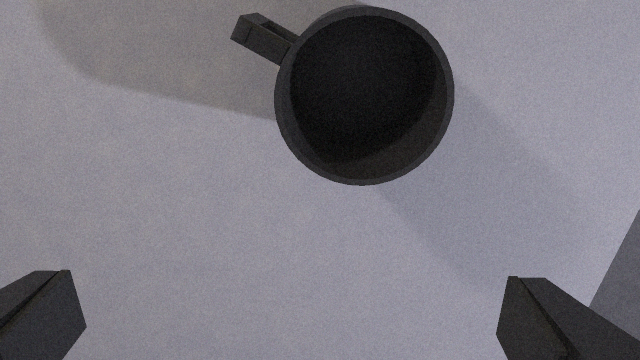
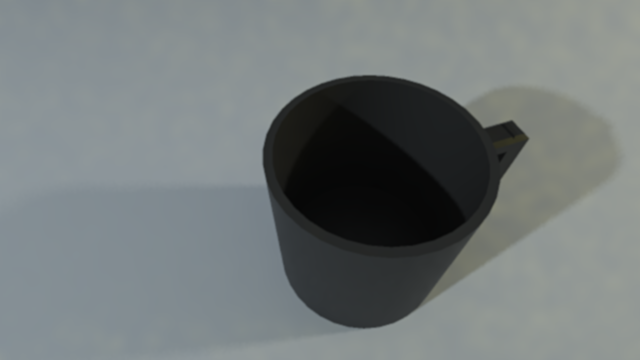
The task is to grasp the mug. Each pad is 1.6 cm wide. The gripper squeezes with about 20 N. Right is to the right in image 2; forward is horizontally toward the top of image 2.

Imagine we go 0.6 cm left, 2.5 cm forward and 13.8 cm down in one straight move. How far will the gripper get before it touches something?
About 12.4 cm
